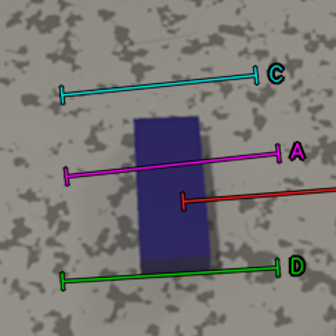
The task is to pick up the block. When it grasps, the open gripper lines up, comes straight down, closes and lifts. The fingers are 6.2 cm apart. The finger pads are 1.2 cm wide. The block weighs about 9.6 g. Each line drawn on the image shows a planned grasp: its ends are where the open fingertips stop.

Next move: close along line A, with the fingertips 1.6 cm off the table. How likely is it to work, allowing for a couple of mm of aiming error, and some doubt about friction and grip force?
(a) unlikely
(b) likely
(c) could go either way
a
